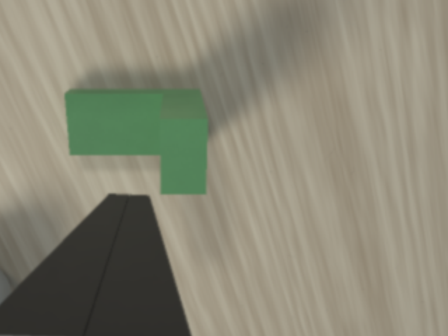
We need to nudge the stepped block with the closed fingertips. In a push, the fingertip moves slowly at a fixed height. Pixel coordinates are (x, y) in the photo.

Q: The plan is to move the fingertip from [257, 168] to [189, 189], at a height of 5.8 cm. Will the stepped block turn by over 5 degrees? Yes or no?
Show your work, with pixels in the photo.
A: In the photo, it goes mostly left.
The center of mass is at [158, 130]. Projected to the push's height, it's at [155, 154].
The push's line passes below the center of mass.
Pushing left, below the center of mass, turns it clockwise.
Answer: Yes
